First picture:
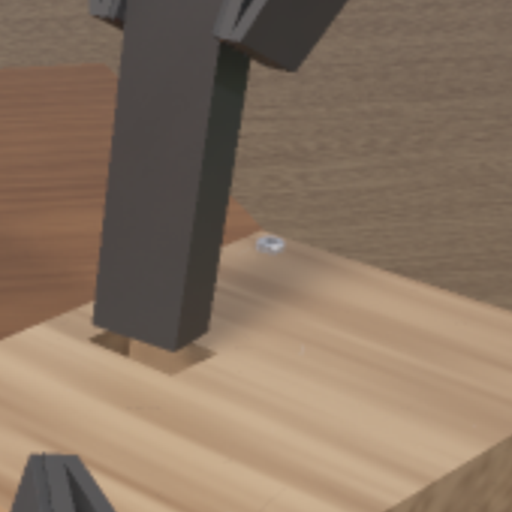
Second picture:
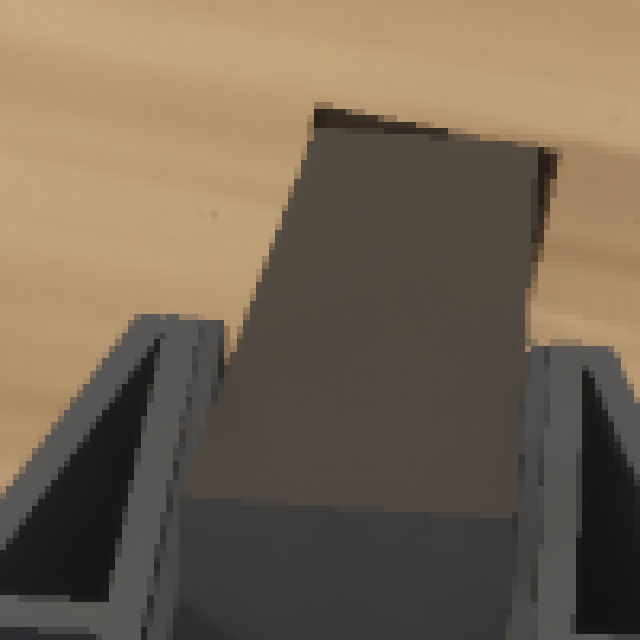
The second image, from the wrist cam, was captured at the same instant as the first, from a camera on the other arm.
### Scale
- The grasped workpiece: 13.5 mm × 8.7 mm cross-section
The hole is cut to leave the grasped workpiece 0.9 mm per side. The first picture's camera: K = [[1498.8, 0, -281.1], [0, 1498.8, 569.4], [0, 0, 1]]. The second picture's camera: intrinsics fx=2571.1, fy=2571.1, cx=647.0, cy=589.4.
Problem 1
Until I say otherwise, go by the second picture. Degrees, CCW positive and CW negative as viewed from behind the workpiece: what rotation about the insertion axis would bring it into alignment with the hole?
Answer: -7°

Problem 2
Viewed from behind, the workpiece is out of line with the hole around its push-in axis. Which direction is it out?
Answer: Counterclockwise

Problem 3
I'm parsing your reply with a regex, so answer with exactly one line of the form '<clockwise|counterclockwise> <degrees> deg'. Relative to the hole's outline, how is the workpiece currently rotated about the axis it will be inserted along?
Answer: counterclockwise 7 deg

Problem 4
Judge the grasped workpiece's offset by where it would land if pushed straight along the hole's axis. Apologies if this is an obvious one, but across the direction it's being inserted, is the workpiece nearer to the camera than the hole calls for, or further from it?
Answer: nearer

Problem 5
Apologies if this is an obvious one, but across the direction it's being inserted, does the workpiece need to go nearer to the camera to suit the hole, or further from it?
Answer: further

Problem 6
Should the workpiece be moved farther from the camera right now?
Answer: Yes
